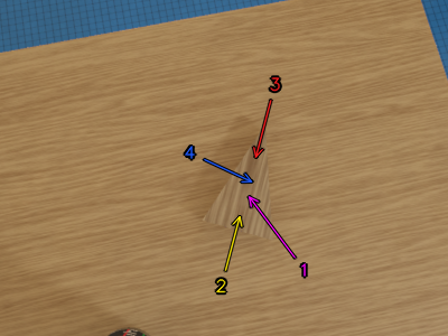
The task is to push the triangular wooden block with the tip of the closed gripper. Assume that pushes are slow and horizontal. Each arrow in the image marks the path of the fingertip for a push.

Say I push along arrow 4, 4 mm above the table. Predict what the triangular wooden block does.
It slides, and turns clockwise by about 35° (seen from above).
